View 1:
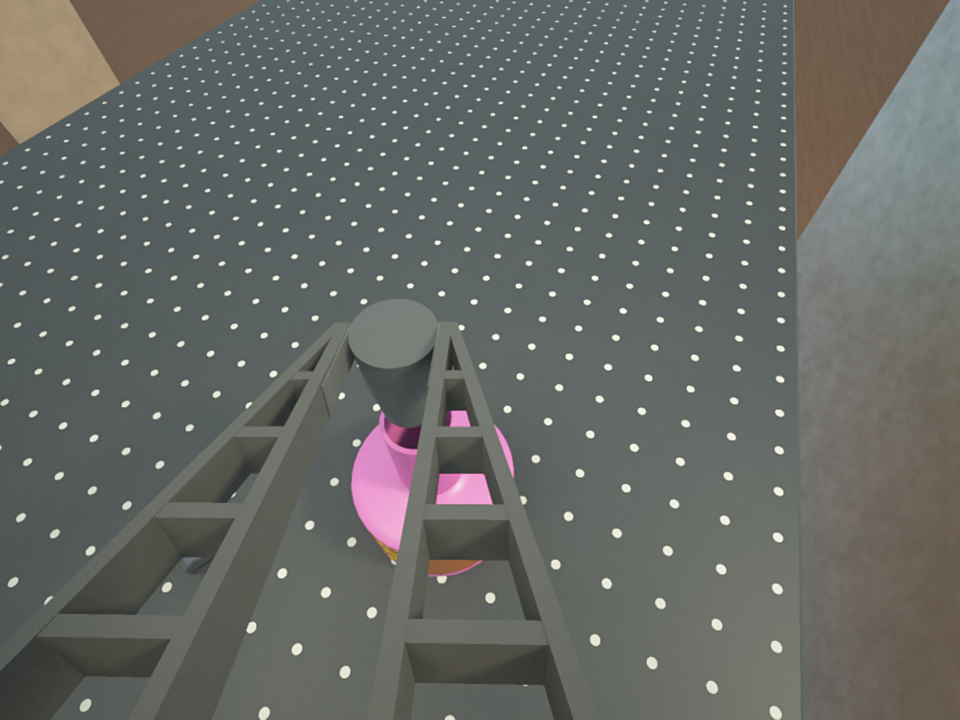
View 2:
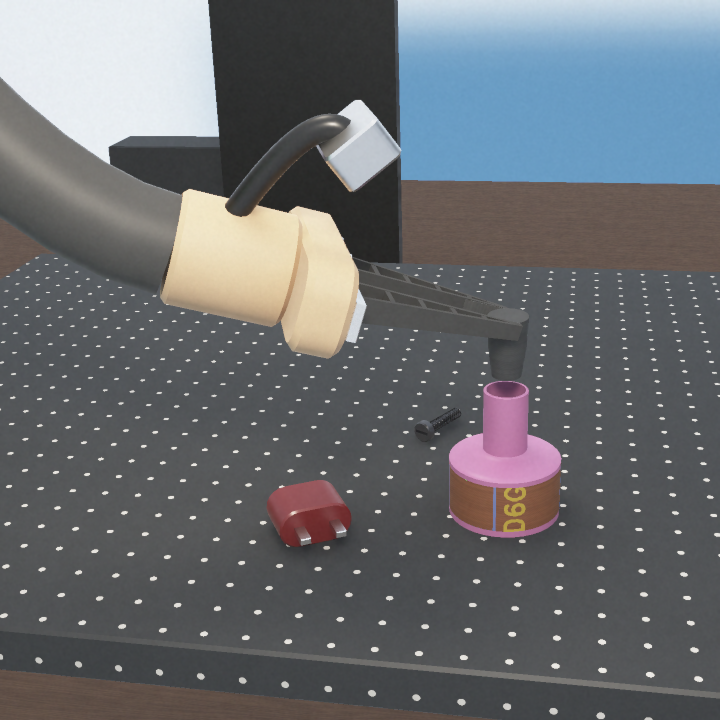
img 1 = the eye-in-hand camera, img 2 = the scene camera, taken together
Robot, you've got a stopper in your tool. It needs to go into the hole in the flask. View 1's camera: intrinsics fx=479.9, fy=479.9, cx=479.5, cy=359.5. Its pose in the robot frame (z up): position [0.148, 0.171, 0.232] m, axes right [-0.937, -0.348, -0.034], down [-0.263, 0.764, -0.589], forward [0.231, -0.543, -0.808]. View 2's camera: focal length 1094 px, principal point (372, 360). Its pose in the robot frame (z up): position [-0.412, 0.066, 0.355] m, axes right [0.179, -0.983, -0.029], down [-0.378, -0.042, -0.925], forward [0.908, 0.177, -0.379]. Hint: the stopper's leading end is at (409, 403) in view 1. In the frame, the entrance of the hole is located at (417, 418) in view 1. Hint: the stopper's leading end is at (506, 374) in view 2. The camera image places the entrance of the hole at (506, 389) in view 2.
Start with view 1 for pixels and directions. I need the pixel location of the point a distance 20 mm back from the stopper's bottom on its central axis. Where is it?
(402, 370)
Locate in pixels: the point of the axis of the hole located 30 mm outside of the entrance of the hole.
(404, 369)
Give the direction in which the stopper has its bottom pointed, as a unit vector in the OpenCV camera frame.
[0.00, 0.59, 0.81]
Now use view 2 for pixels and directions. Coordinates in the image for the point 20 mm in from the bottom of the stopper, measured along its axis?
(507, 344)
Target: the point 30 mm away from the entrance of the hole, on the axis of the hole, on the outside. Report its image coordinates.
(507, 343)
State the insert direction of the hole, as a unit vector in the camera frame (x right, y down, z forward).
[0.03, 0.92, 0.38]
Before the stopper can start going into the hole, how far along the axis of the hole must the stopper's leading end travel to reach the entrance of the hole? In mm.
9 mm
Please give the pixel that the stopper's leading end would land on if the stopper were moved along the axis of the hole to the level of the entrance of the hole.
(506, 388)
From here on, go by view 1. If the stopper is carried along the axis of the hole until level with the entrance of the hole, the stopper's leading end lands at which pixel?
(413, 417)
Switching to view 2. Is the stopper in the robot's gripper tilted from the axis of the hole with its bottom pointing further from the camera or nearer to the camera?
Further
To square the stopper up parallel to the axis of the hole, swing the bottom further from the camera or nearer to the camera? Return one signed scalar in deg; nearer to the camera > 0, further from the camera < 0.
2.0
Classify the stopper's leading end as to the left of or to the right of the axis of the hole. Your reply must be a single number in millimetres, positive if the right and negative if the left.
0
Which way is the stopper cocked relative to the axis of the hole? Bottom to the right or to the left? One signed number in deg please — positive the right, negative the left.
-0.6
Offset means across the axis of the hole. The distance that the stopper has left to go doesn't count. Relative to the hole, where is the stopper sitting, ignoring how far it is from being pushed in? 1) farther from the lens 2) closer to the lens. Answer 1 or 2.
1
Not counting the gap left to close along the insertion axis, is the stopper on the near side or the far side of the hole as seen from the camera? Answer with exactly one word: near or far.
far
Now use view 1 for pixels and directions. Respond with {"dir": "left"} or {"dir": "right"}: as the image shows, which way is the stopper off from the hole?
{"dir": "left"}
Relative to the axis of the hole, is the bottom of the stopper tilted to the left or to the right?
Left
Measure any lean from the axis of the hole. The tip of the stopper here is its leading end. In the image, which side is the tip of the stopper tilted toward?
Left
